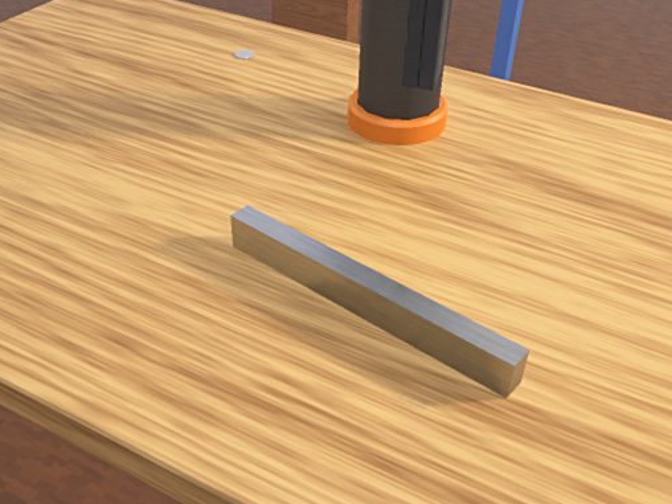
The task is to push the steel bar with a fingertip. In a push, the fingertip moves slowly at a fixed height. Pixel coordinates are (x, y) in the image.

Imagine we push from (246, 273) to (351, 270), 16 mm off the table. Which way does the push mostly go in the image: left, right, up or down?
right

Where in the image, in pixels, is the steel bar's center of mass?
(364, 292)

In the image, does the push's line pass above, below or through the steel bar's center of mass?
Above it

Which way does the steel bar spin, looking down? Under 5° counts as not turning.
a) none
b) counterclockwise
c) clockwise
c
